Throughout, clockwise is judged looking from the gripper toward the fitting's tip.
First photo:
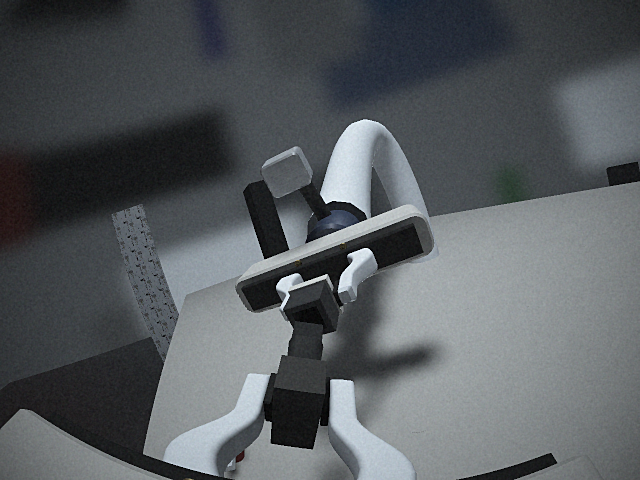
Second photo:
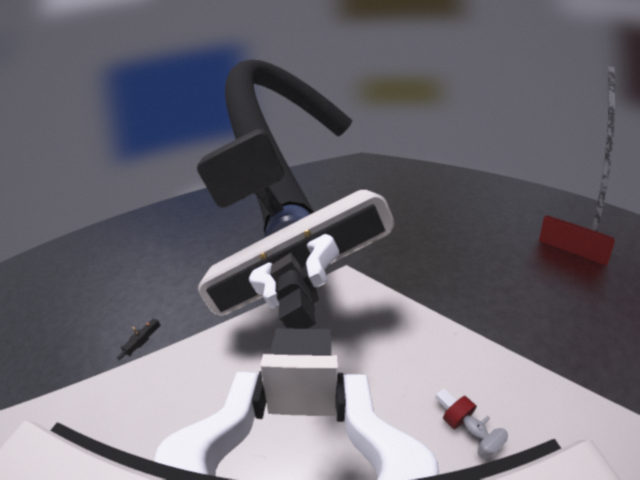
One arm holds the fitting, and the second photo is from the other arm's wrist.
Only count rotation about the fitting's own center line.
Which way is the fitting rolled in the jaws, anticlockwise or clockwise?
clockwise
